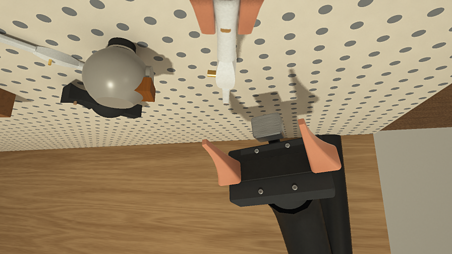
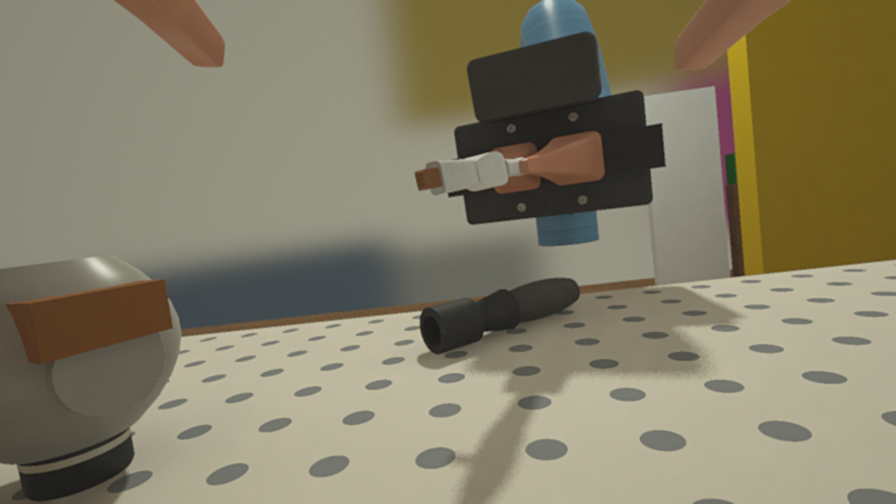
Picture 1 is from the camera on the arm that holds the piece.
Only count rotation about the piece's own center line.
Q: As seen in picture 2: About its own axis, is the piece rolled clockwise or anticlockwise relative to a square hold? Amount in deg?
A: Anticlockwise, 4°
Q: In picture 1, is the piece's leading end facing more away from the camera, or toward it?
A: Away
